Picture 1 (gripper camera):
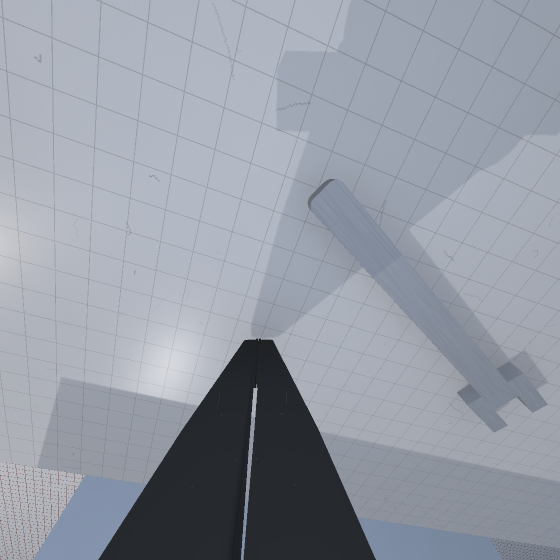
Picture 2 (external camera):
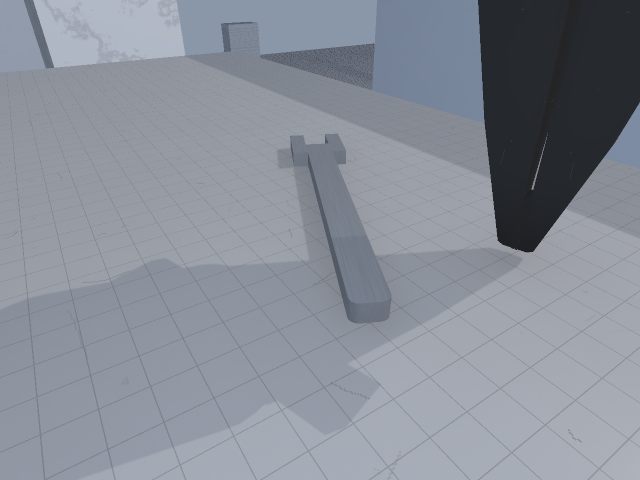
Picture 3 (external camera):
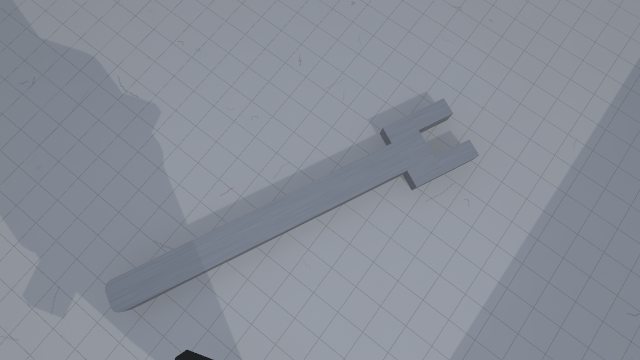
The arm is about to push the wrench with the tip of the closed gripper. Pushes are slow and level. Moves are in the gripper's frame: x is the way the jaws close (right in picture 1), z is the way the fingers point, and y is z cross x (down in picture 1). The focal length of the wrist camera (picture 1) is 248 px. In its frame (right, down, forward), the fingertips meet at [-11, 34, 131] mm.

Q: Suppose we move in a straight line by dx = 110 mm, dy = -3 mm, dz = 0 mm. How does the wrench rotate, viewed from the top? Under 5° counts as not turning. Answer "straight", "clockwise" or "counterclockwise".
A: straight

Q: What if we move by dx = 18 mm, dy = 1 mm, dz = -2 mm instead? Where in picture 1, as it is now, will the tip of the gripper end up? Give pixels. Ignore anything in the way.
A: [293, 347]
